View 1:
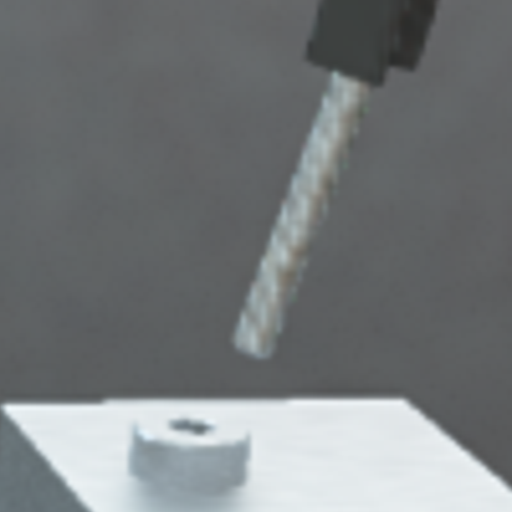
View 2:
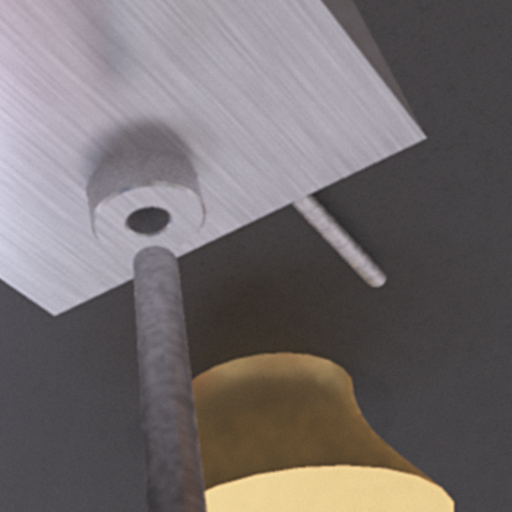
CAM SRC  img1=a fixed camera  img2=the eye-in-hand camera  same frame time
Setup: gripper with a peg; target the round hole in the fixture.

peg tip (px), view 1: x=250, y=351
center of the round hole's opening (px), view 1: x=191, y=426
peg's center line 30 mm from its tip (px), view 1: x=341, y=113
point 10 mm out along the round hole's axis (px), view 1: x=199, y=345
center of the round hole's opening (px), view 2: x=148, y=222
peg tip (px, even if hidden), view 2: x=154, y=258
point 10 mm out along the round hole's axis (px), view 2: x=161, y=288
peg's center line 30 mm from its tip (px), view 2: x=175, y=489
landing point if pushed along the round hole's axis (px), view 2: x=141, y=192
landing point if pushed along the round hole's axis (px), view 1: x=241, y=432

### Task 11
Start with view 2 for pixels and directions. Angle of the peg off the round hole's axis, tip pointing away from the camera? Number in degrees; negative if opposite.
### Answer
14

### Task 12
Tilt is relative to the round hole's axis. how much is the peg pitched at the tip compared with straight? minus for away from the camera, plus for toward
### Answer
-14°

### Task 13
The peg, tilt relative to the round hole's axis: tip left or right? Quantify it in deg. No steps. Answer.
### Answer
right, 4°

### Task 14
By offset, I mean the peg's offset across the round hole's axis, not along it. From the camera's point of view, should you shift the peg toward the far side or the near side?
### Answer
The far side

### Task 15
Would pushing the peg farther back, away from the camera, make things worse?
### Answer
No

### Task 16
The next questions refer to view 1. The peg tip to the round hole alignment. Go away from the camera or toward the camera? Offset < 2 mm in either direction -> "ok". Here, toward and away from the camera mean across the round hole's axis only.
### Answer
ok

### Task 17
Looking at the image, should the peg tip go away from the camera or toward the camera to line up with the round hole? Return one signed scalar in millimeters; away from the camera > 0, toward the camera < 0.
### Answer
0.5

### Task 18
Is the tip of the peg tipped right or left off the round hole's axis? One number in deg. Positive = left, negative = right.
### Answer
15
